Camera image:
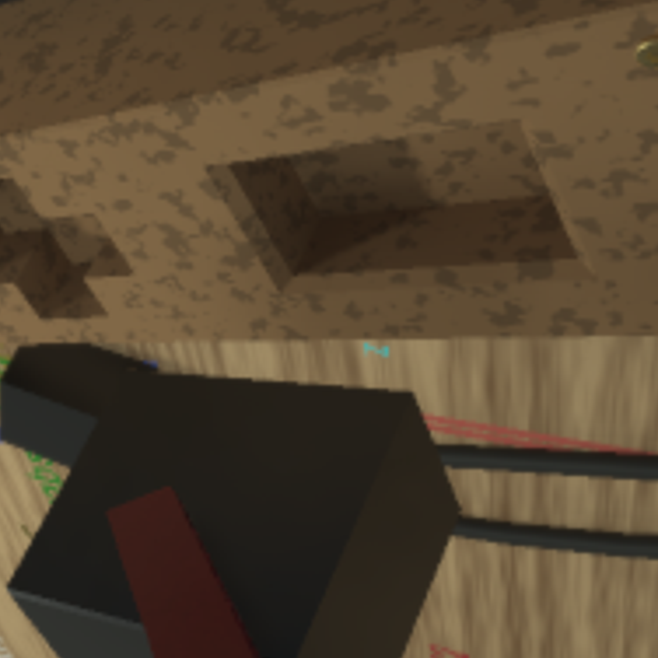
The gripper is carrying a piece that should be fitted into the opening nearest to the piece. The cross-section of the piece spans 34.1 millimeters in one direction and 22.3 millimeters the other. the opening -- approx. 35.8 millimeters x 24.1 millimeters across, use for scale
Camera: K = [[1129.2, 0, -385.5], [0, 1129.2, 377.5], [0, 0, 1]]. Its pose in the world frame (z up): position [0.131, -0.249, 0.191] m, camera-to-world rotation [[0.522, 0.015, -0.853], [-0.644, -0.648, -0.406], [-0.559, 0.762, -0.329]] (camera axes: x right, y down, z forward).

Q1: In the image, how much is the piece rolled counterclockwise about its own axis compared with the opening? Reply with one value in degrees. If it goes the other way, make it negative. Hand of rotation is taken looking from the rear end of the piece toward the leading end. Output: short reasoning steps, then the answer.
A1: Across its leading end, its midline runs from (161, 418) to (434, 449)
Matched to the opening, that would run from (165, 424) to (430, 441)
So it's rolled about 5° clockwise
Final answer: -5
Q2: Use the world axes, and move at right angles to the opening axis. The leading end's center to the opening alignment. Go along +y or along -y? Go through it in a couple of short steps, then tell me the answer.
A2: Move right ≈ 0.1 mm, along [0.83, -0.55, 0.00]
Move to the far side ≈ -1.3 mm, along [-0.55, -0.83, 0.00]
y: 0.1 × -0.55 + -1.3 × -0.83 = 1.0 mm
Final answer: +y
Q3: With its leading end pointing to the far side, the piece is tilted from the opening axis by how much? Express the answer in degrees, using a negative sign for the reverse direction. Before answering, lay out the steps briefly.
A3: Leading end at (285, 432)
20 mm back along its center line: (224, 559)
If it were straight, that would be at (226, 559)
The difference has a component of 0.5 px to the far side
At about 3.62 px/mm, that's 0.5 / 3.62 = 0.1 mm
Its rear end leans asin(0.1 / 20) = 0° that way
Final answer: 0
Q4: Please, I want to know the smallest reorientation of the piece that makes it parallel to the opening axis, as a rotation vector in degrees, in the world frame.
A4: [0, 1, 0]
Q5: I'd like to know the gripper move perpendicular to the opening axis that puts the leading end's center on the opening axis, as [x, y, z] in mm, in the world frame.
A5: [0.8, 1.0, 0.0]
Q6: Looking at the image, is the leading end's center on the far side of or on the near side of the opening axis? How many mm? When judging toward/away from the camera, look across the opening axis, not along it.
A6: Far side, 1.3 mm
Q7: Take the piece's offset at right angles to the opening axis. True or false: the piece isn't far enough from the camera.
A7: False
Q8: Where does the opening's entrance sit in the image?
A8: (386, 218)
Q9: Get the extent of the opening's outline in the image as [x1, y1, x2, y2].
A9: [222, 132, 574, 285]
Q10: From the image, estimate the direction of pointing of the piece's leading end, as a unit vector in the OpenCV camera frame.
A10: [0.56, -0.76, 0.32]
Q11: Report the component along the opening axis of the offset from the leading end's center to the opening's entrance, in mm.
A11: 37.2 mm
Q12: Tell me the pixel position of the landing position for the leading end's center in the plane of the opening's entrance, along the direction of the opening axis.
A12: (382, 224)
